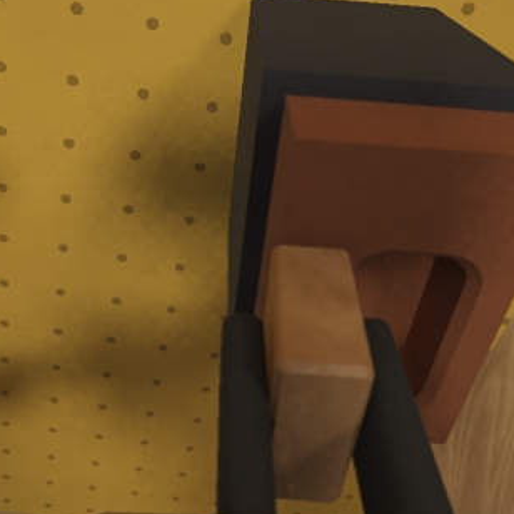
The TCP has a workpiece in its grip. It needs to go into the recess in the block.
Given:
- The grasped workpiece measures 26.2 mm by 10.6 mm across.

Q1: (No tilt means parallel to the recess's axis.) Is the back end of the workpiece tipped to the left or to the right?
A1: left
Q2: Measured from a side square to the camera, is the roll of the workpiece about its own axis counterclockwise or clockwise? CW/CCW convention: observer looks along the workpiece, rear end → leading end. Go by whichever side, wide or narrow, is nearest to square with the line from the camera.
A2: clockwise
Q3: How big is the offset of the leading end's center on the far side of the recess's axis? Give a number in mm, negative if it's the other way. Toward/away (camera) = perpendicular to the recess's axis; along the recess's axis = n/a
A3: -12.2
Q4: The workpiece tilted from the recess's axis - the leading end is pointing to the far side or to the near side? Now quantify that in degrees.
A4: near side, 1°
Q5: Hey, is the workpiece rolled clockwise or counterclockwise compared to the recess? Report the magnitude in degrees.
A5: counterclockwise, 2°
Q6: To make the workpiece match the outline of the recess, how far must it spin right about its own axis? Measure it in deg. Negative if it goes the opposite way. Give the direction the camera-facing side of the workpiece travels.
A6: 2
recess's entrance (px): (392, 343)
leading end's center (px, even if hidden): (300, 312)
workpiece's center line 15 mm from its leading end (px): (307, 397)
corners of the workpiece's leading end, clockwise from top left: (278, 246), (343, 250), (319, 369), (264, 364)
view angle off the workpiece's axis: 45°
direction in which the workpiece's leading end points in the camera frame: [0.07, -0.53, 0.84]
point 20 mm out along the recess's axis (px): (432, 460)
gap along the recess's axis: 1.7 mm
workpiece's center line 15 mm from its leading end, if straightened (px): (313, 396)
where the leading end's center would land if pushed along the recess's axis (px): (299, 304)
